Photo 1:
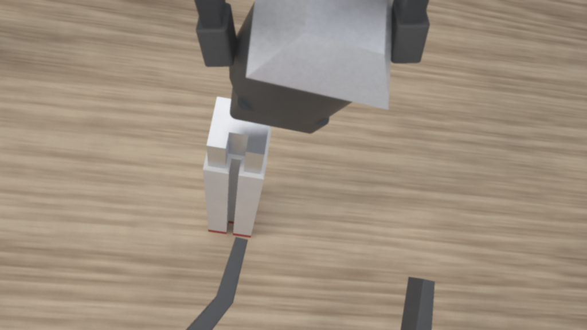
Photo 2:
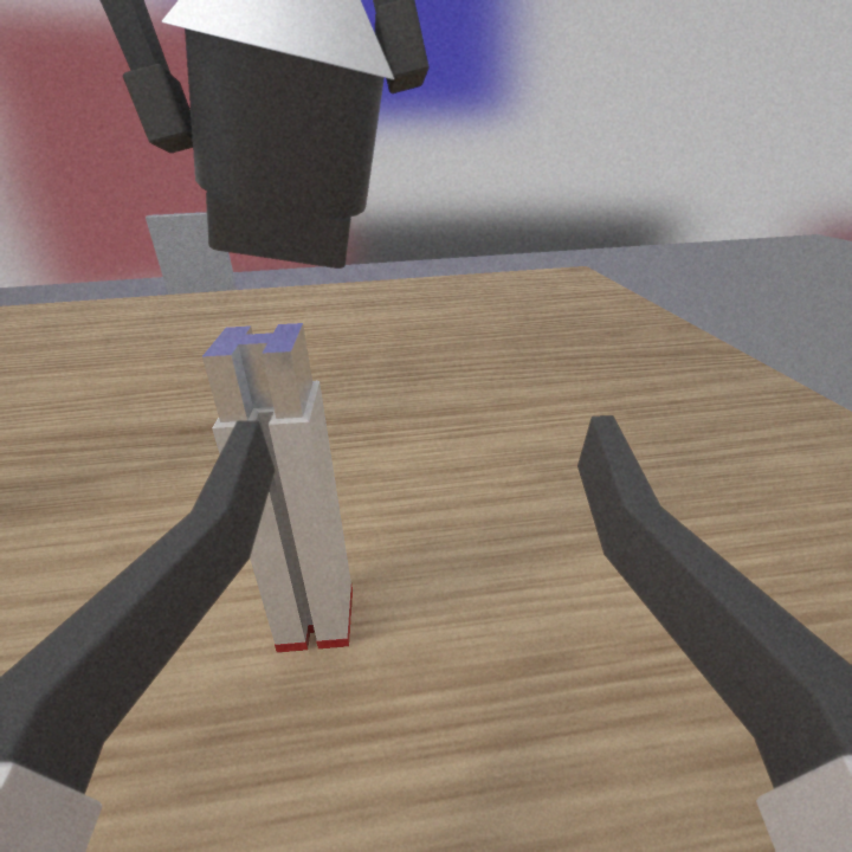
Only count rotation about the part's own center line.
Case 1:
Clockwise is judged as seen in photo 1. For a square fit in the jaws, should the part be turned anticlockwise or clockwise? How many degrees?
5 deg anticlockwise
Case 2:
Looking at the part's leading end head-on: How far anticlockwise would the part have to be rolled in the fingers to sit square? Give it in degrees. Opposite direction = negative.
-5
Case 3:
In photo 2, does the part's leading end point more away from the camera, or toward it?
Away
